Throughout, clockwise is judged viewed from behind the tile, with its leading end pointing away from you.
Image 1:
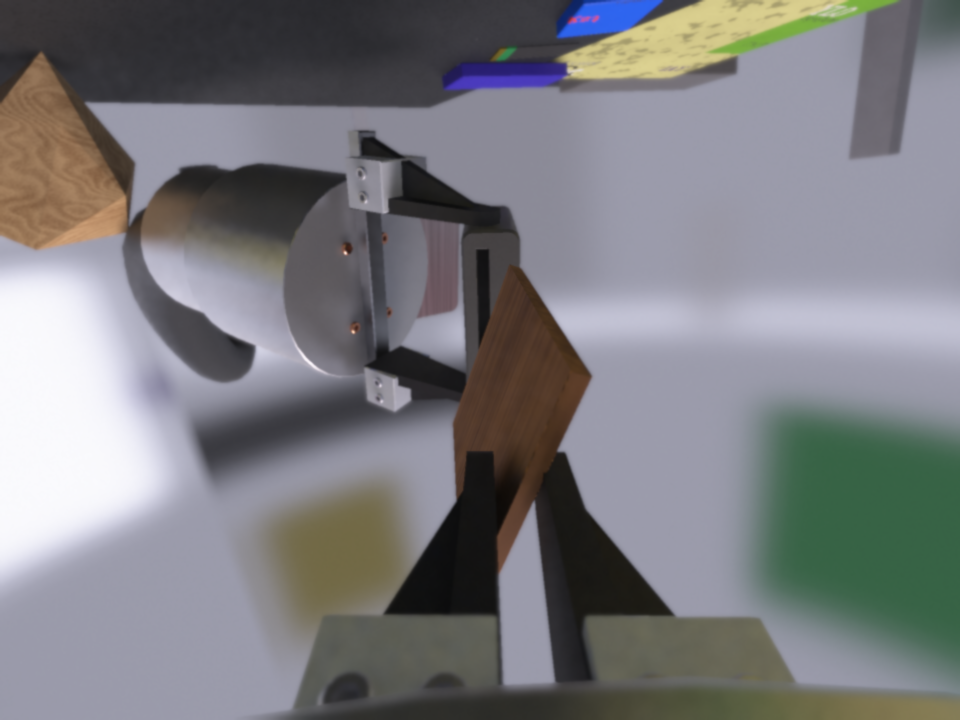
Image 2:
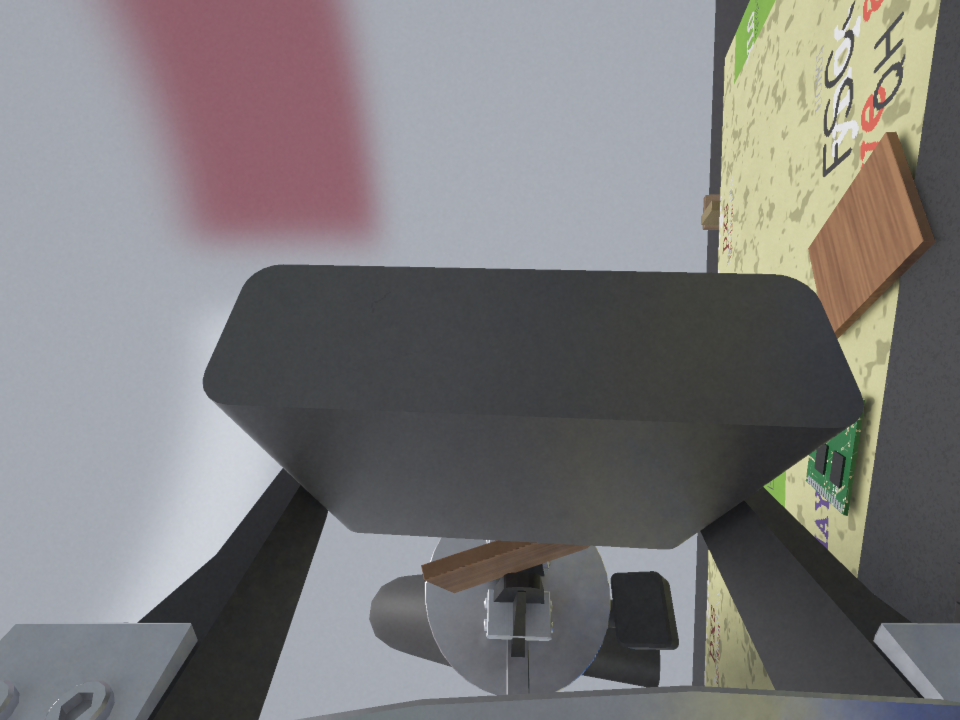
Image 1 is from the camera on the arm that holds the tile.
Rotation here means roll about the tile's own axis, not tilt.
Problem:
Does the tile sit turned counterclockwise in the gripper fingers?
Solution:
no
